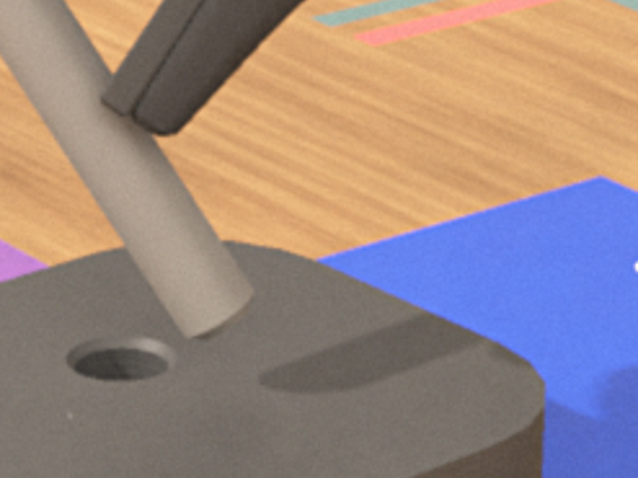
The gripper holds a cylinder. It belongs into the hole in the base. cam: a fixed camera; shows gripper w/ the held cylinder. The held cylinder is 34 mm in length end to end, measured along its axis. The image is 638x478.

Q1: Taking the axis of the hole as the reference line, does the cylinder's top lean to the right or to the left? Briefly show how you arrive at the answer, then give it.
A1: Tip at [225, 323]
20 mm back along its center line: [66, 80]
If it were straight, that would be at [228, 46]
The difference has a component of 162.1 px to the left
At about 15.06 px/mm, that's 162.1 / 15.06 = 10.8 mm
Its top leans asin(10.8 / 20) = 33° that way, so its tip points to the right
So: left
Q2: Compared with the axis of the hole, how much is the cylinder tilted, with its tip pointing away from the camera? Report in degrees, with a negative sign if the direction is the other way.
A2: -8
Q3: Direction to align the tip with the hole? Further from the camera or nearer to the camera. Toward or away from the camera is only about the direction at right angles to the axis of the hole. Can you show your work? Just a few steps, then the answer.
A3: Tip at [225, 323], hole at [121, 358]
Gap along the axis ≈ 5.0 mm
Pushed straight in, it lands at [224, 390]
Its miss has a component of 32.3 px nearer to the camera
Scale that way ≈ 6.01 px/mm
Offset = 32.3 / 6.01 = 5.4 mm
So: further
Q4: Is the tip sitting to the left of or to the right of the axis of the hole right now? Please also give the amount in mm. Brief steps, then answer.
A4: Tip at [225, 323], hole at [121, 358]
Gap along the axis ≈ 5.0 mm
Pushed straight in, it lands at [224, 390]
Its miss has a component of 103.5 px to the right
Scale that way ≈ 14.55 px/mm
Offset = 103.5 / 14.55 = 7.1 mm
So: 7.1 mm right
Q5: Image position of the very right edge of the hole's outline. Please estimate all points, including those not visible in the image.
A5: [167, 358]
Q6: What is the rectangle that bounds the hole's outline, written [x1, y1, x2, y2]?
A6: [75, 339, 167, 377]
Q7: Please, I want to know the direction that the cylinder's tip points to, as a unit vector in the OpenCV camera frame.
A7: [0.51, 0.83, 0.21]
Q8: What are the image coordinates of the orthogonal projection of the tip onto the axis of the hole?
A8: [121, 292]
